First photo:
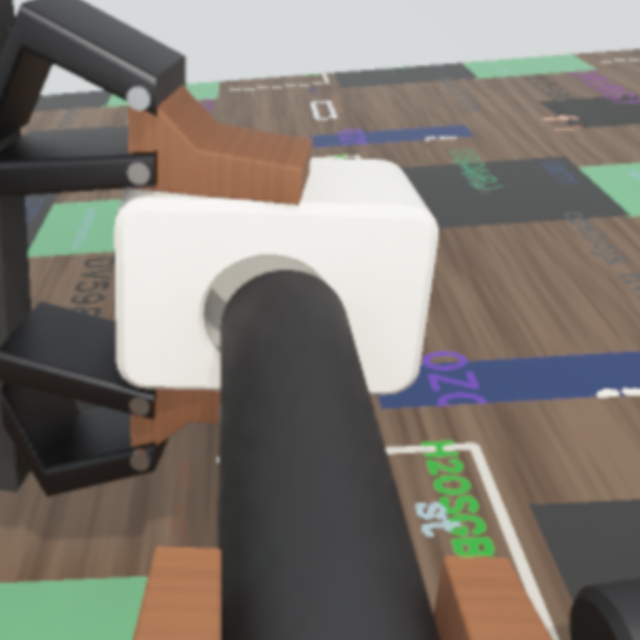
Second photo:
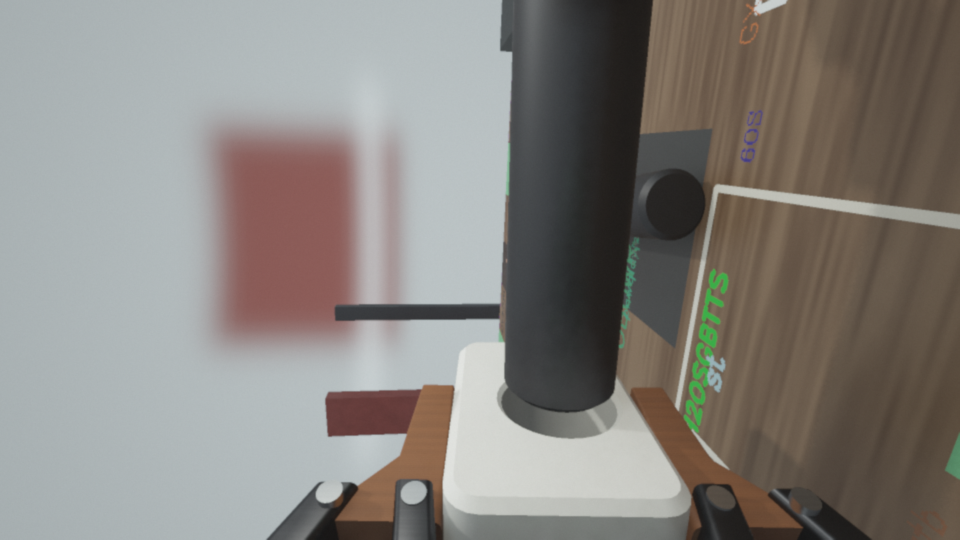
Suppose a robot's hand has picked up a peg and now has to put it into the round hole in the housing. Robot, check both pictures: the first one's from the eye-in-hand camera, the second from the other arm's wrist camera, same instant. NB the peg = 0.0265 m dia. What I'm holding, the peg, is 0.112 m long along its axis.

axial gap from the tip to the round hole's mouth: 1.8 mm
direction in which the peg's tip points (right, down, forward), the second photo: [-0.01, 0.97, 0.25]
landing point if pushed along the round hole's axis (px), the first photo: (283, 319)
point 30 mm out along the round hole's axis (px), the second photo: (565, 278)
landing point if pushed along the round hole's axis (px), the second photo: (557, 392)
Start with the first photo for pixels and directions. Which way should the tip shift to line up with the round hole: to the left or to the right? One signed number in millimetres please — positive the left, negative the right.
3.2
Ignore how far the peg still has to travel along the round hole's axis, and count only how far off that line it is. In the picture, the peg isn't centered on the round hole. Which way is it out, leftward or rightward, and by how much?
Rightward, 3.2 mm
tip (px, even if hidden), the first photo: (283, 323)
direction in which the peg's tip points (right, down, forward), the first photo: [0.01, -0.40, 0.92]
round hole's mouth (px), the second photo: (558, 399)
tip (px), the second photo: (557, 385)
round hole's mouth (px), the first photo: (267, 317)
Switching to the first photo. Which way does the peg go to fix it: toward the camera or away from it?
Toward the camera, 1.0 mm.
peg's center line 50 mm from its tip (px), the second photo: (570, 178)
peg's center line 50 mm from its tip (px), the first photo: (303, 467)
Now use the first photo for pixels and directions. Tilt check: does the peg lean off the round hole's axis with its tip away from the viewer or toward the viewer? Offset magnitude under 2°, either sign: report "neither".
neither
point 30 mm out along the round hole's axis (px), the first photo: (277, 392)
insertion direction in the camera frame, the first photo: [0.00, -0.40, 0.92]
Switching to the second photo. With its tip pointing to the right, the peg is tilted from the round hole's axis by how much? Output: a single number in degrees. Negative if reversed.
0
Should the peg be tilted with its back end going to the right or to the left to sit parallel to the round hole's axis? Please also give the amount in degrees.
0°
